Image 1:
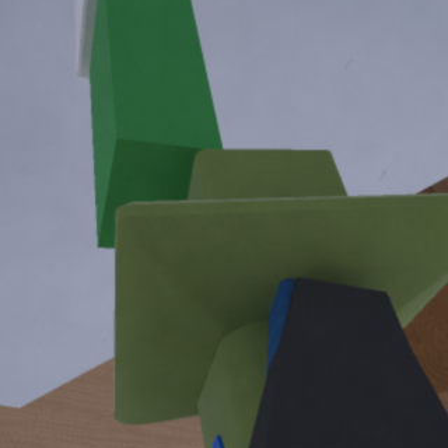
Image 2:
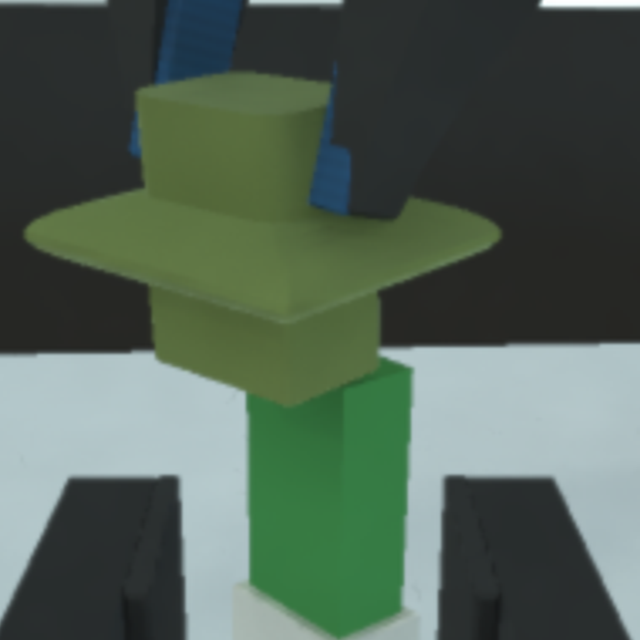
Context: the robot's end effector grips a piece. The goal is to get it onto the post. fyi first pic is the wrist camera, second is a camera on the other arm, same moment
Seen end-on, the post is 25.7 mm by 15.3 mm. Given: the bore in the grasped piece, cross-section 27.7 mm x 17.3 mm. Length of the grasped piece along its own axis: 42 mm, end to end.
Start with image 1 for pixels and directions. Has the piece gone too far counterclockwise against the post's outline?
Yes
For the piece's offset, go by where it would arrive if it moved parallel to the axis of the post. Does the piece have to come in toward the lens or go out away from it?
in
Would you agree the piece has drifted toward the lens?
No
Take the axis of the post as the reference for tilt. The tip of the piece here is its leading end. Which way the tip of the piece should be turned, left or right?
It should be turned to the right.
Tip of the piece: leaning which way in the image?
Left
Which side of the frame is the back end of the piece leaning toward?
Right
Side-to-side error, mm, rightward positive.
14.1 mm
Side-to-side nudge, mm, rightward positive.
-14.1 mm
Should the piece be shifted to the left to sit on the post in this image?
Yes
